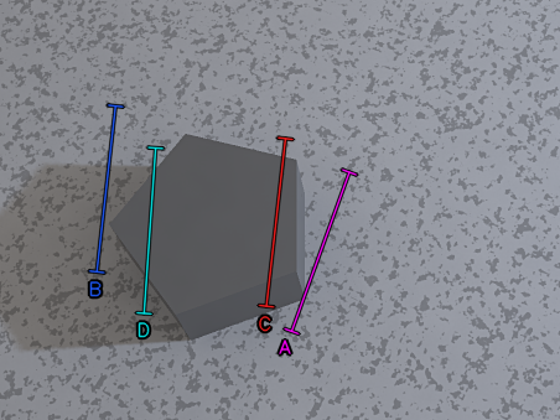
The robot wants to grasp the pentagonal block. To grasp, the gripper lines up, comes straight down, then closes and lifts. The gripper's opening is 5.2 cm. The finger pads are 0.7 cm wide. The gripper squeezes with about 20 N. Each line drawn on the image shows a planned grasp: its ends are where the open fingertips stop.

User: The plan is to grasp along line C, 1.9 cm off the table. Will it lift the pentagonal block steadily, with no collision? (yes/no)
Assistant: yes
